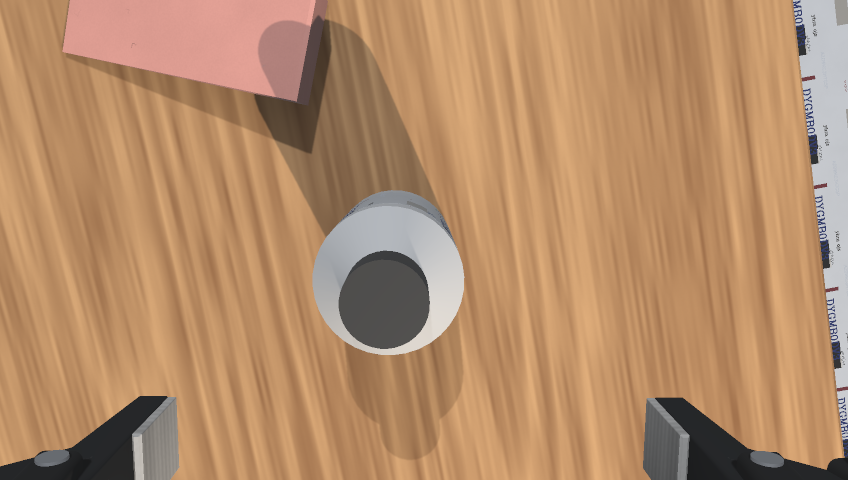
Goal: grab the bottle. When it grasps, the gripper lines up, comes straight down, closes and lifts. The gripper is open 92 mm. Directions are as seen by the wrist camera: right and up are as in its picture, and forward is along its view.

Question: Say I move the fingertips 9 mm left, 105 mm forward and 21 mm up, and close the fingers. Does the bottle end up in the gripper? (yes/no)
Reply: yes

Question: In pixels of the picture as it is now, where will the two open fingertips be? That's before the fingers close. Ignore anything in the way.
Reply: (258, 289) and (524, 290)

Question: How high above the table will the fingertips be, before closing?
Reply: 93 mm
